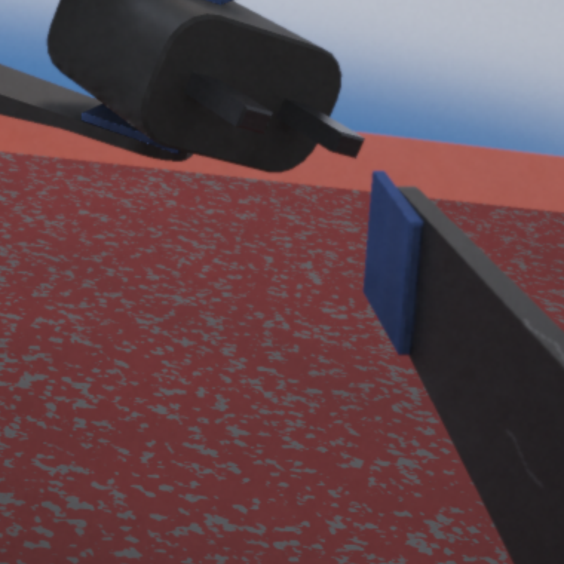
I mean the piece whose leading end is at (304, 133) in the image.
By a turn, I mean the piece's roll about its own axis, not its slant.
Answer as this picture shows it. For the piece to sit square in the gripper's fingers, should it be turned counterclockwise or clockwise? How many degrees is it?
8 degrees counterclockwise

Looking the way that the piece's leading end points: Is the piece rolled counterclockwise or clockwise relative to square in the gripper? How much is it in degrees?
8 degrees counterclockwise

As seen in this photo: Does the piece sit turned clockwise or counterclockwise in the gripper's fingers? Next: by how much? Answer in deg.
8 degrees clockwise
